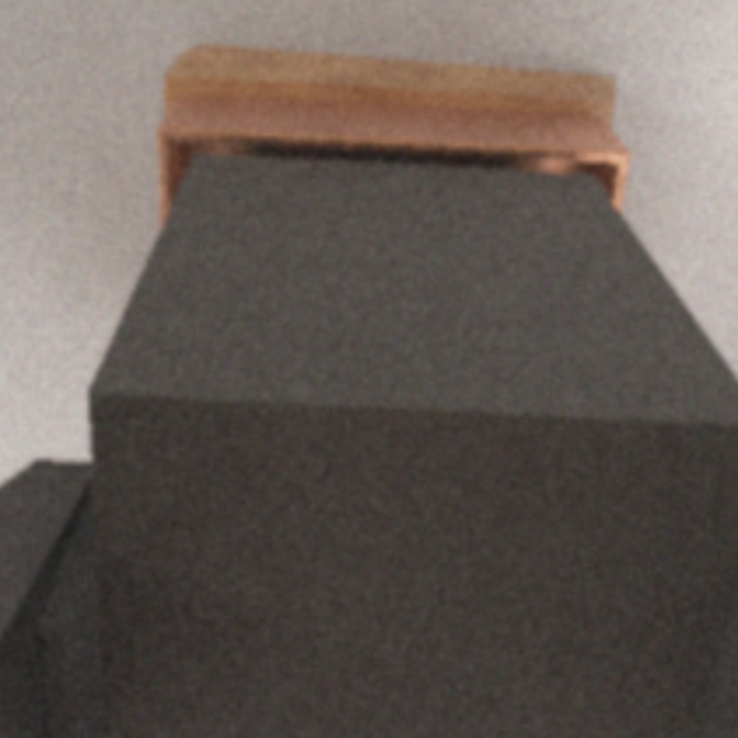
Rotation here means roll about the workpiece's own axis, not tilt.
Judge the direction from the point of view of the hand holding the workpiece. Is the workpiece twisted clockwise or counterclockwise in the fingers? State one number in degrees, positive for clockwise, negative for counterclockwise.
0

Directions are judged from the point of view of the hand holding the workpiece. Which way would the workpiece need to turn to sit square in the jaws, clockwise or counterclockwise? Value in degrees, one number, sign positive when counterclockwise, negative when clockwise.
0

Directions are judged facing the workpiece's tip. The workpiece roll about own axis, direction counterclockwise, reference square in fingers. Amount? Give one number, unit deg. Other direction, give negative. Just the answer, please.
0
